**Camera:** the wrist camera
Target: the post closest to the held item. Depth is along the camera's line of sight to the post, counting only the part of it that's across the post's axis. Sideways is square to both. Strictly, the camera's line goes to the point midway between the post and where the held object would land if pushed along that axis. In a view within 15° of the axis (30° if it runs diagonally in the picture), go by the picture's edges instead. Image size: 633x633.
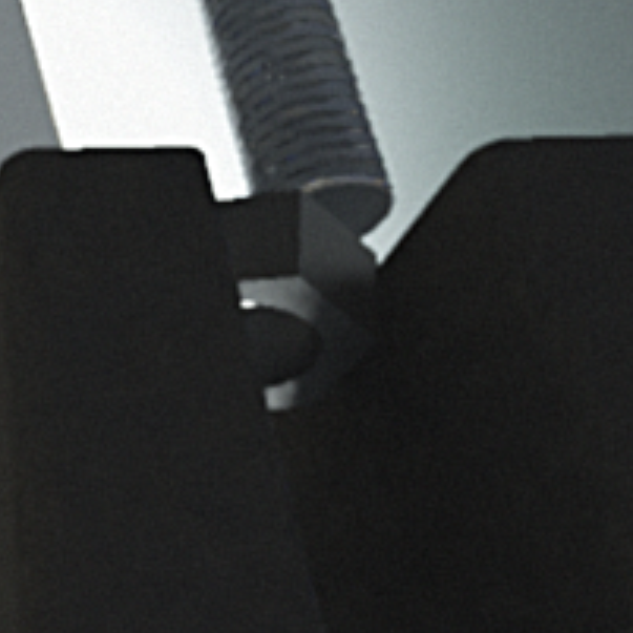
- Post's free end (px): (326, 220)
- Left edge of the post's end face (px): (259, 240)
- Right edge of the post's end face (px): (396, 199)
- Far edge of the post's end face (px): (333, 252)
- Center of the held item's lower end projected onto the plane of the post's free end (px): (227, 218)
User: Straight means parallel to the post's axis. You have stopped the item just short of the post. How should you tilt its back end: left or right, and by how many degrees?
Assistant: Right, 11°
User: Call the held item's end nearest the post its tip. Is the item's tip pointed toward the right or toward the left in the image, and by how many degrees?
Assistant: Toward the right, 11°
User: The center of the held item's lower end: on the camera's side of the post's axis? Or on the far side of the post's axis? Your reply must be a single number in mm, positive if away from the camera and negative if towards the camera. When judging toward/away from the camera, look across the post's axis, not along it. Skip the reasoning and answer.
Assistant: -2.6
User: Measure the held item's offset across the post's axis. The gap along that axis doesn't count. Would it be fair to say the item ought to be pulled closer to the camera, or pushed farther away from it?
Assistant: pushed
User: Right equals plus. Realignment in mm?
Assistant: 3.9 mm
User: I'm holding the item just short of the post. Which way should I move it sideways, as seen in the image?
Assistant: Right.
